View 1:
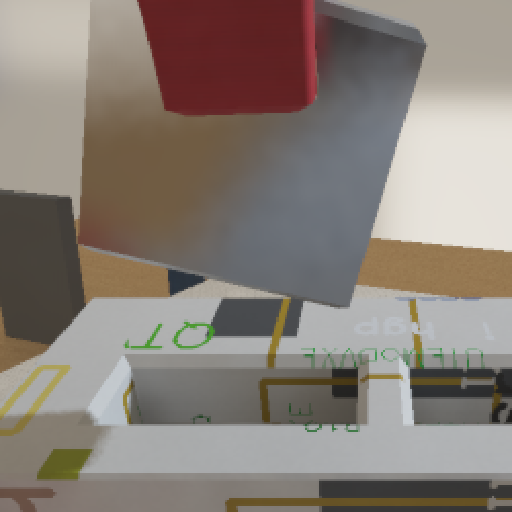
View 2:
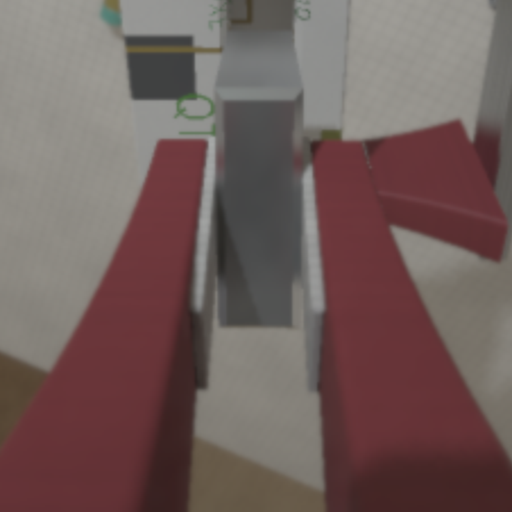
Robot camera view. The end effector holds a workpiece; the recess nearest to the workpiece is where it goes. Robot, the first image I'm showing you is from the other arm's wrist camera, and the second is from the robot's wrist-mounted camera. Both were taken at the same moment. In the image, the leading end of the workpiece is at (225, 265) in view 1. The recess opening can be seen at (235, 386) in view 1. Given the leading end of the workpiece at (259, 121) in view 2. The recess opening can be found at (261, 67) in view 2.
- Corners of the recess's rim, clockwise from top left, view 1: (129, 359), (358, 359), (357, 417), (92, 417)
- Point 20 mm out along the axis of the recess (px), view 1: (215, 228)
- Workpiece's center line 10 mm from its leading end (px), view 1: (241, 177)
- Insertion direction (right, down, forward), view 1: [0.00, 0.89, 0.45]
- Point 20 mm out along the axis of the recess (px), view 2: (260, 142)
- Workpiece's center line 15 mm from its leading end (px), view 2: (259, 165)
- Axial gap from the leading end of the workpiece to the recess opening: 15.7 mm
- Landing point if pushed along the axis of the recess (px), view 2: (260, 64)
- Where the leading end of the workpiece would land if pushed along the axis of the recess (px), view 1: (240, 386)
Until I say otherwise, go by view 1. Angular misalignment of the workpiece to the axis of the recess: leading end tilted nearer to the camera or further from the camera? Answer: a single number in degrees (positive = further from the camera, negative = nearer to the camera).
5
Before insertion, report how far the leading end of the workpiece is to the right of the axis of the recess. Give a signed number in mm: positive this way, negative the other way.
0.6
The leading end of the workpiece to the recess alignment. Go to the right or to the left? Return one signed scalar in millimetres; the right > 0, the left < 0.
-0.6
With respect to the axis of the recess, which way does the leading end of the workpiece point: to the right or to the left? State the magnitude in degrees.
Left, 15°
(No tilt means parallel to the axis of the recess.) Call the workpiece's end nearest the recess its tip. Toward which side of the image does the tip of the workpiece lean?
Left
